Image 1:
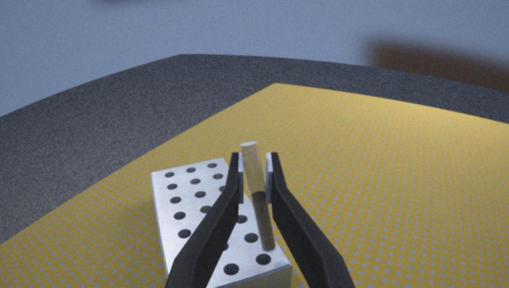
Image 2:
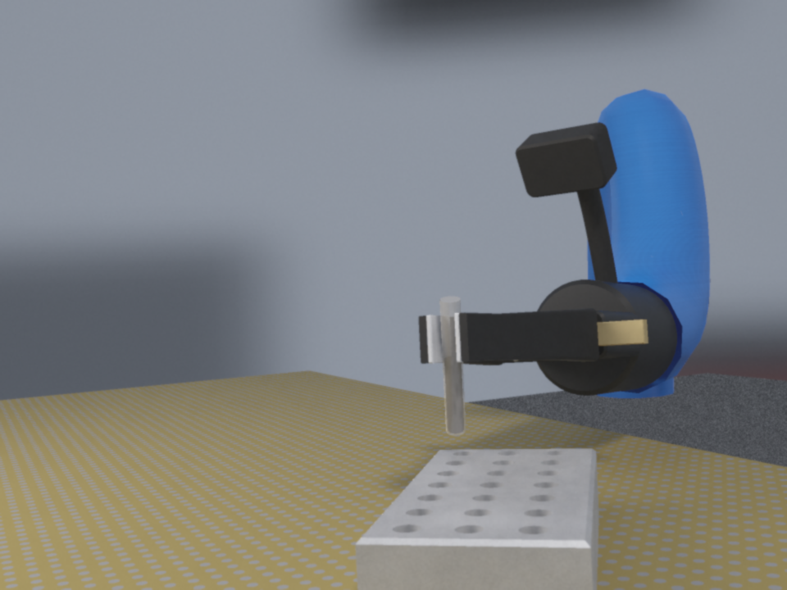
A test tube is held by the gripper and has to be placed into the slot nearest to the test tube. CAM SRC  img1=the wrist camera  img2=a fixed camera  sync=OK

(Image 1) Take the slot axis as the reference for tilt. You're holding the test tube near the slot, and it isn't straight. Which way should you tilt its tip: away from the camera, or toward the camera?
away
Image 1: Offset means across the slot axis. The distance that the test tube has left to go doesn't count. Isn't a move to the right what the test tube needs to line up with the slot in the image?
No
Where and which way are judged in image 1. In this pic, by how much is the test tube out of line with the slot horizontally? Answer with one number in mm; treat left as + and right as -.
-3.8 mm
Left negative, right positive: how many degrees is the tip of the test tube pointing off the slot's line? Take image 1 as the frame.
9°
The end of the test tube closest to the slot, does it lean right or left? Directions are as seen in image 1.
It leans right.
